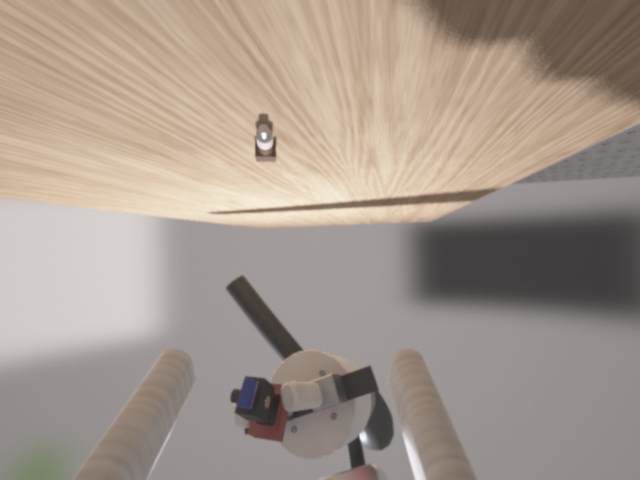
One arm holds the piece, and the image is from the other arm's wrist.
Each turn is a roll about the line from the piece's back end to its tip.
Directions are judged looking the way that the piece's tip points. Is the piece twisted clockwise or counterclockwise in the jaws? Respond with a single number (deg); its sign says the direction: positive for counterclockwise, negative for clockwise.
+20
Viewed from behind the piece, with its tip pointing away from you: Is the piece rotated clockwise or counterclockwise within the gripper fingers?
counterclockwise
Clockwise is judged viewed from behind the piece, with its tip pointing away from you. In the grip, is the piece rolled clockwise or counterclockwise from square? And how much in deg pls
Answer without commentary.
counterclockwise, 20°
